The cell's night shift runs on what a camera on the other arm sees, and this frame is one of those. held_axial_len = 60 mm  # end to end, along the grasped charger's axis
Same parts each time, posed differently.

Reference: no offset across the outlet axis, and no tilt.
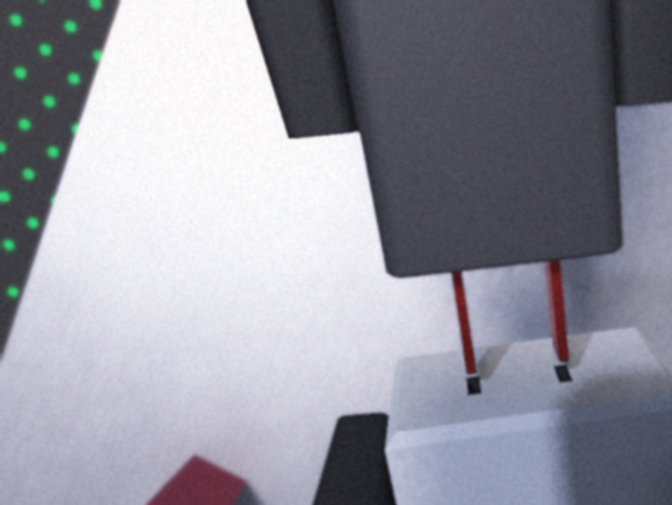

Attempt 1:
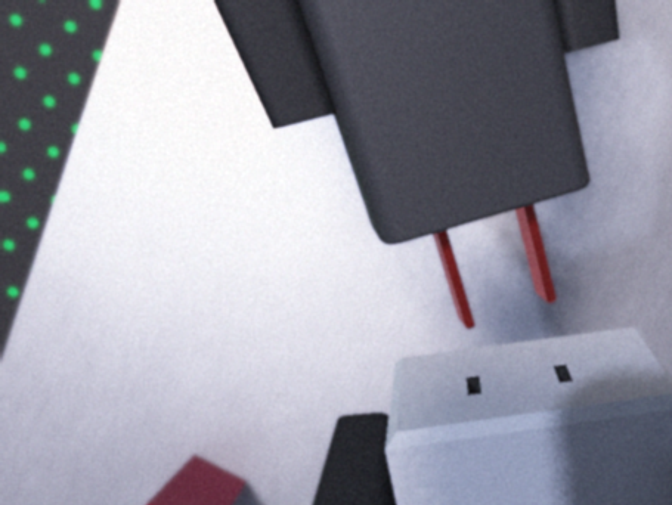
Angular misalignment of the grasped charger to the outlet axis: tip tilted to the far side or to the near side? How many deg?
Far side, 0.3 degrees
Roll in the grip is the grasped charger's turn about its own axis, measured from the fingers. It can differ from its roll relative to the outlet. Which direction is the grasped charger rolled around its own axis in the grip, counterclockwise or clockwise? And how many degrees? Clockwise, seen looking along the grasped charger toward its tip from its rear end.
0.0 degrees
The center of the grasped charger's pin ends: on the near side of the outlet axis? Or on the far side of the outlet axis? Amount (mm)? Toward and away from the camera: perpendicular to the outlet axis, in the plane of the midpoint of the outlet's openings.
Far side, 11 mm
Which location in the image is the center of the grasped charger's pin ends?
(507, 310)
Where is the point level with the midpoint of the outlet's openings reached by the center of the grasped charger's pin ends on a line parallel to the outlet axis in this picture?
(512, 351)

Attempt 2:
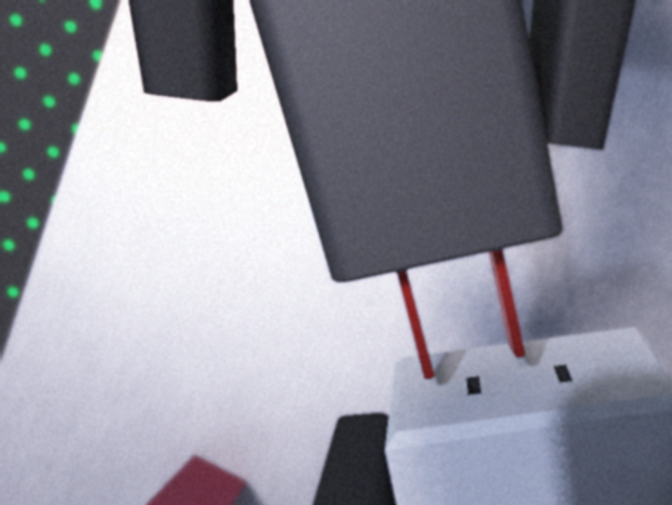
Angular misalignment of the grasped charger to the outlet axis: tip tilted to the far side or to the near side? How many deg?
Near side, 5.3 degrees
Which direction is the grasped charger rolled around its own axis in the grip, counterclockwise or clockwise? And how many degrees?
Clockwise, 1.7 degrees
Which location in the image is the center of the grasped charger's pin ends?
(473, 363)
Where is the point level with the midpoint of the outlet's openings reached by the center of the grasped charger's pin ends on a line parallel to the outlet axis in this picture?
(476, 382)
